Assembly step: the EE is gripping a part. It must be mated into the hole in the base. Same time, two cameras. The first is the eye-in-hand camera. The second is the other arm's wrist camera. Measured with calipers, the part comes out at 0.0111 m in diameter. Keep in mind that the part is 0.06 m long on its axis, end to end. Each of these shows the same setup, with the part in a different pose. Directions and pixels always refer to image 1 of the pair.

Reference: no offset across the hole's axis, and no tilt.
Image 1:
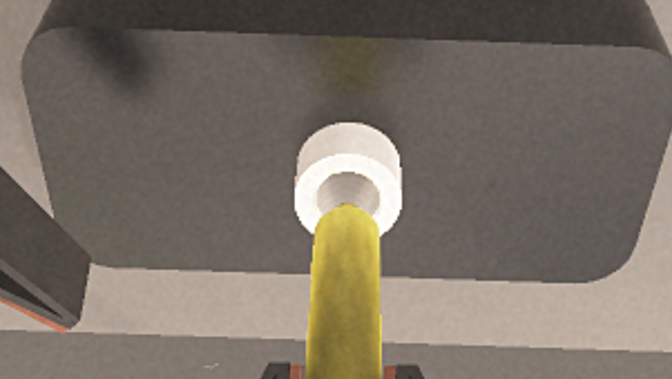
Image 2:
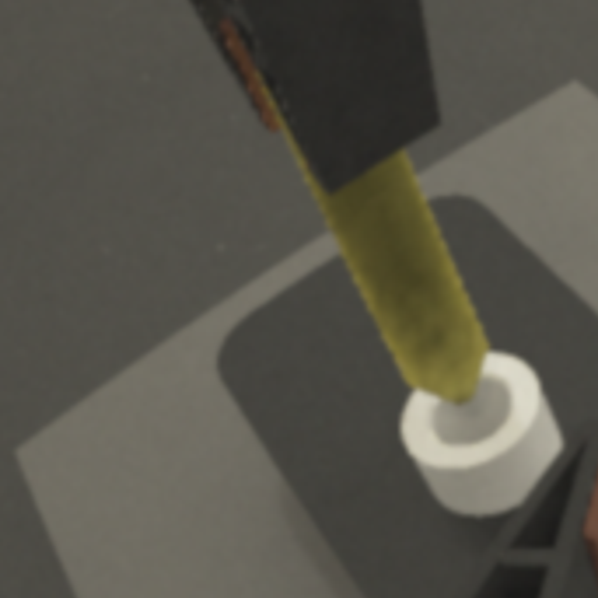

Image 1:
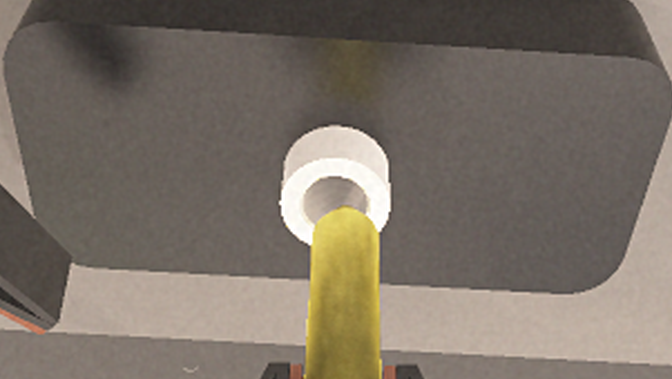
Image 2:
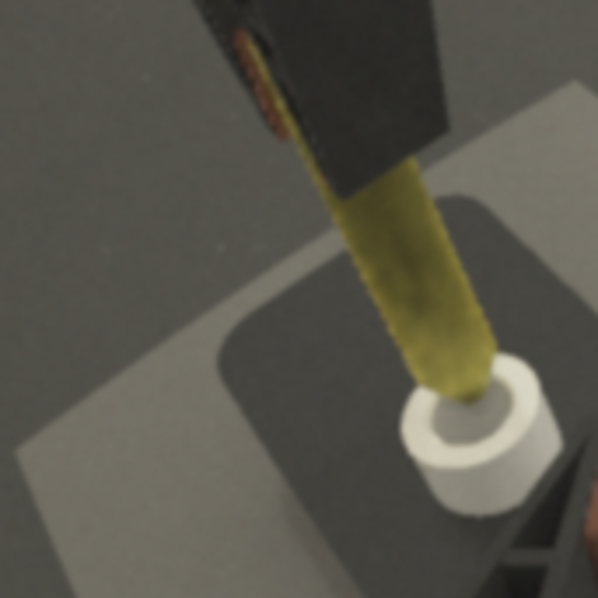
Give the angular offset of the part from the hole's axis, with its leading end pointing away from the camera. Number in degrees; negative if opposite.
0.6

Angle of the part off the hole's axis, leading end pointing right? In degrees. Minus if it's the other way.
-0.2

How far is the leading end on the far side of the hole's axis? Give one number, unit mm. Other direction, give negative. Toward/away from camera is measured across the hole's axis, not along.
1.6

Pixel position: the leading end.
(345, 214)

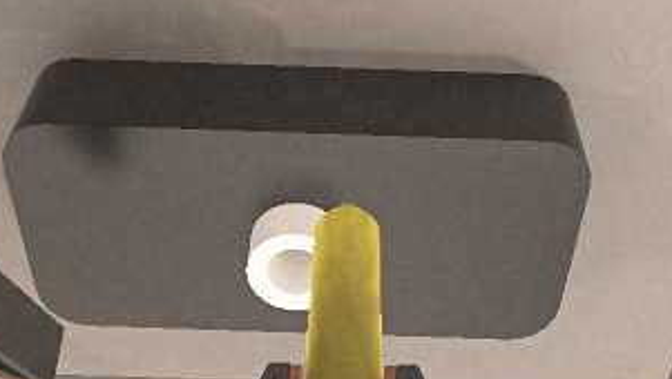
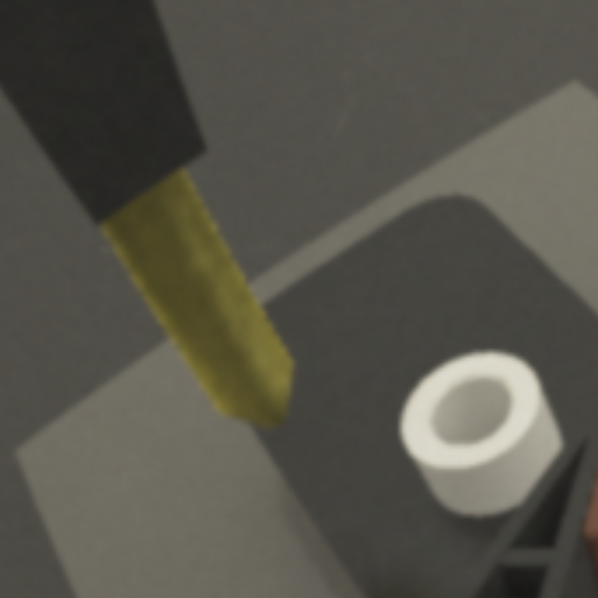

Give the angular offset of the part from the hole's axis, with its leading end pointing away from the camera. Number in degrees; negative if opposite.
0.0

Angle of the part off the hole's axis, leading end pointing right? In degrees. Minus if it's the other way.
0.0

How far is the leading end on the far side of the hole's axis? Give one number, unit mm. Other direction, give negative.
-21.9

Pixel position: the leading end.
(347, 211)
